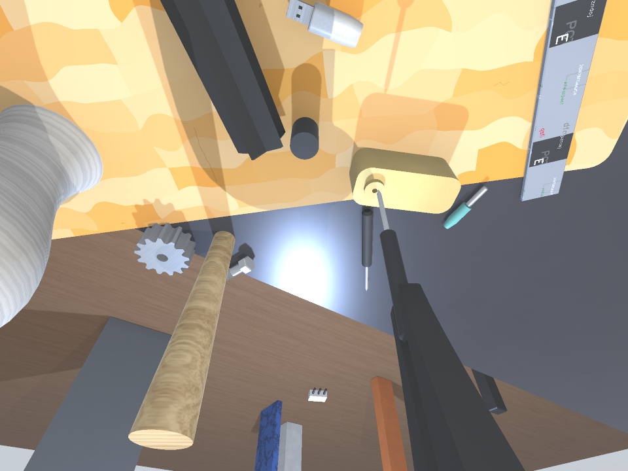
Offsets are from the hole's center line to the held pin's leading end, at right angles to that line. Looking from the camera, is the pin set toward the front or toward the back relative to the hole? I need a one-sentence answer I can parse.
It is set toward the front.

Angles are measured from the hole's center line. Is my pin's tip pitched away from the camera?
No.

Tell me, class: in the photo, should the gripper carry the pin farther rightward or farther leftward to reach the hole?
It should carry it farther leftward.

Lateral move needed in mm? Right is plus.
-2 mm

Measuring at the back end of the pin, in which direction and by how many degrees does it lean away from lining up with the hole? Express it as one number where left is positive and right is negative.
+2°

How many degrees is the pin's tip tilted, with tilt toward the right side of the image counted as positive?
2°
